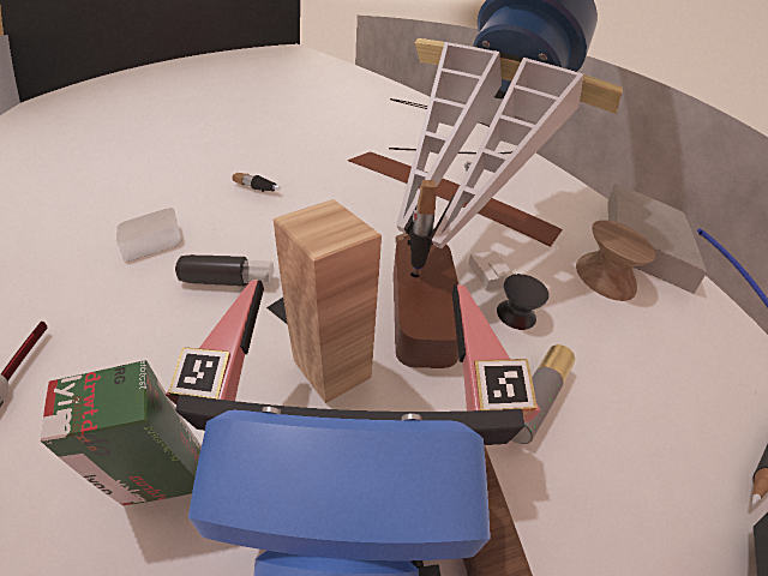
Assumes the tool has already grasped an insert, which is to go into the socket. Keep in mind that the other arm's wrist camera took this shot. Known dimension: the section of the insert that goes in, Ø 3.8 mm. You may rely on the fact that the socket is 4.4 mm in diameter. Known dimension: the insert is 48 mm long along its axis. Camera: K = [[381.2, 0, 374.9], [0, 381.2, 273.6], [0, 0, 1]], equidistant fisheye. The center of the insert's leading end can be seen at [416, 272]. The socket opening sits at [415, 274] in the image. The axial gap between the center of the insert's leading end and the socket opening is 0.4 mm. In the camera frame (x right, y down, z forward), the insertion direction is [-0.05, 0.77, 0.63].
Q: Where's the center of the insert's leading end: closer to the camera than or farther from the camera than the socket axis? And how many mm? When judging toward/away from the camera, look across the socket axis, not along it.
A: 1.5 mm farther
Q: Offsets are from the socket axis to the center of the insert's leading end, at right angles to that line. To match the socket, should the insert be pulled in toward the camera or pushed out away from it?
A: Pulled in
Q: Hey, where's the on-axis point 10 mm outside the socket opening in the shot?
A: [417, 258]
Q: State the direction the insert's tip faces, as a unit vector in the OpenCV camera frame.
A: [-0.05, 0.77, 0.63]
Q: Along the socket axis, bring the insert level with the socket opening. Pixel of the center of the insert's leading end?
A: [416, 272]
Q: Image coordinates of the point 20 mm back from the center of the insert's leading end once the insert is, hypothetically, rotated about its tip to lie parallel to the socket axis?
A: [421, 238]
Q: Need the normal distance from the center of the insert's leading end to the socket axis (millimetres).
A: 1.7
